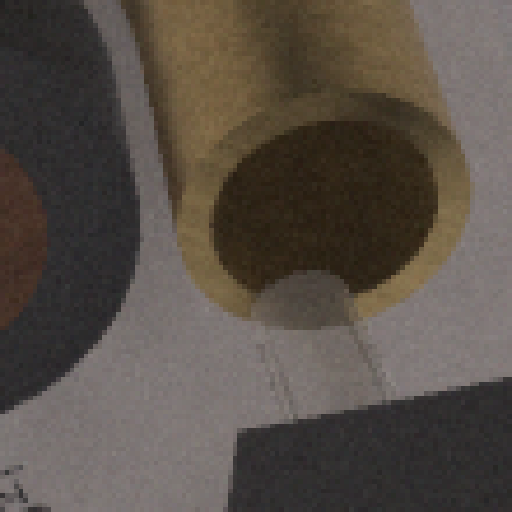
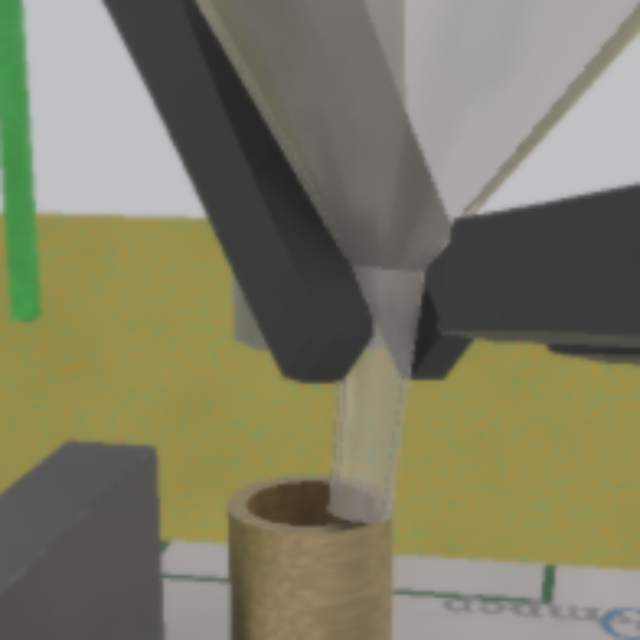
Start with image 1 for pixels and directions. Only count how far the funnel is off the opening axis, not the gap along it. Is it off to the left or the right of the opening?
left
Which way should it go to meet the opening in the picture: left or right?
Right
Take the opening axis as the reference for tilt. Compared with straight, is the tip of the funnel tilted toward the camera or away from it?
The tip is tilted 5° toward the camera.
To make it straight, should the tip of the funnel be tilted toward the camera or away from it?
The tip should be tilted 5° away from the camera.
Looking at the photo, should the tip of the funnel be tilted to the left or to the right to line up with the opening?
To the right.
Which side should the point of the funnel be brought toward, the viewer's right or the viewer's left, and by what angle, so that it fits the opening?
The viewer's right, 6°
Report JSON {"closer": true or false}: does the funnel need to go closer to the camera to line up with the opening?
{"closer": true}
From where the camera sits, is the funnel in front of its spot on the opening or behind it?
behind
